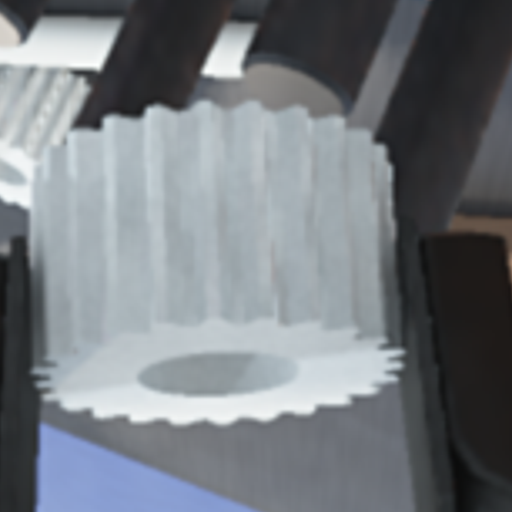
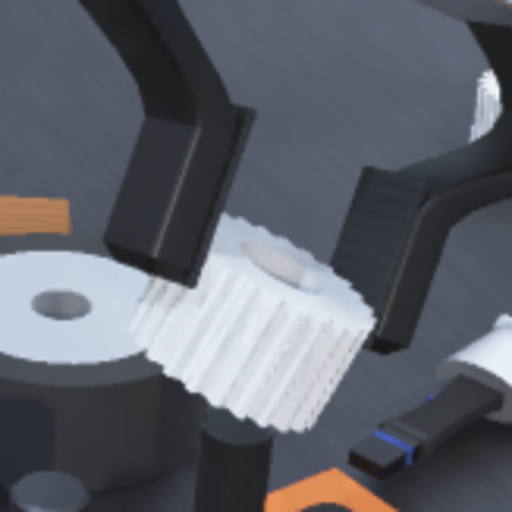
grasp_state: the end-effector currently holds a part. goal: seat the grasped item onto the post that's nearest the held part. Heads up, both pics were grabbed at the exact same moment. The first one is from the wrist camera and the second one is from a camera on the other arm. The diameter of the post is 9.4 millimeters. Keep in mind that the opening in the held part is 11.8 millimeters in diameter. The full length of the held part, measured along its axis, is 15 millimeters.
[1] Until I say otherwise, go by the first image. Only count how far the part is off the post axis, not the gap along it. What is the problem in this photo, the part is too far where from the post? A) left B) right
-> A

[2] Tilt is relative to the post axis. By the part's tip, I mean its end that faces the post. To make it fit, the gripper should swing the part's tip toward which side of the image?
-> Right

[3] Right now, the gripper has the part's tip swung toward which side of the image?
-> Left

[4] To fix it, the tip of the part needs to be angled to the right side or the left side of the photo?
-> It needs to be angled to the right side.
